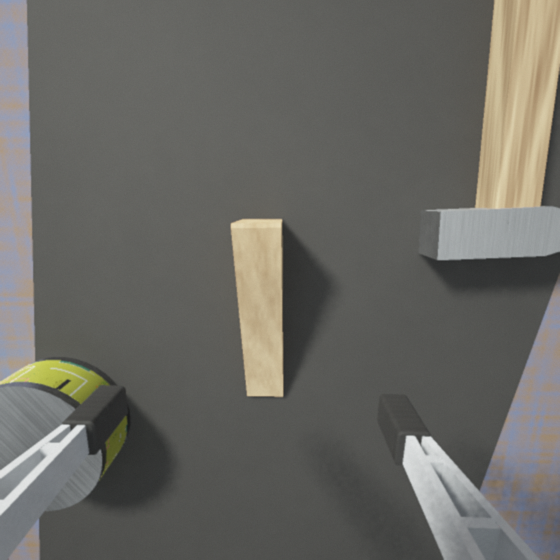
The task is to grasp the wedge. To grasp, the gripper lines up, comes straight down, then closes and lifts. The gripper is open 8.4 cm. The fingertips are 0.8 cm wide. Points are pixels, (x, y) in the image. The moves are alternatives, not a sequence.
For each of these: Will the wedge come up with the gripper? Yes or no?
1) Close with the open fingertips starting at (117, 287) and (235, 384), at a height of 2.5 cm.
No
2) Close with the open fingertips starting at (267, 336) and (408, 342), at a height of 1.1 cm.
No
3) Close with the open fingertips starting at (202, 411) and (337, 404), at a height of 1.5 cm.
No
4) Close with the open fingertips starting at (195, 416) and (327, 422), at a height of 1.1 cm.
No
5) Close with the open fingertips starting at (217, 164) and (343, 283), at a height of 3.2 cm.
No
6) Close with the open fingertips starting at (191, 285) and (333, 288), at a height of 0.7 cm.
Yes
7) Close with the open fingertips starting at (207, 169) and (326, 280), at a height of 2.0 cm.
No
